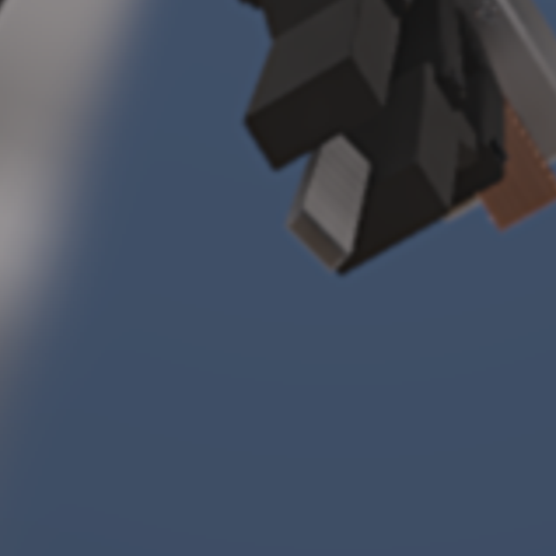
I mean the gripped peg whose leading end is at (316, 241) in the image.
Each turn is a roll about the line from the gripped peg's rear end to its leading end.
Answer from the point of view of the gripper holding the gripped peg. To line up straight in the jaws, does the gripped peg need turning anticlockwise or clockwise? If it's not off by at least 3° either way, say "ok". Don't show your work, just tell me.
anticlockwise
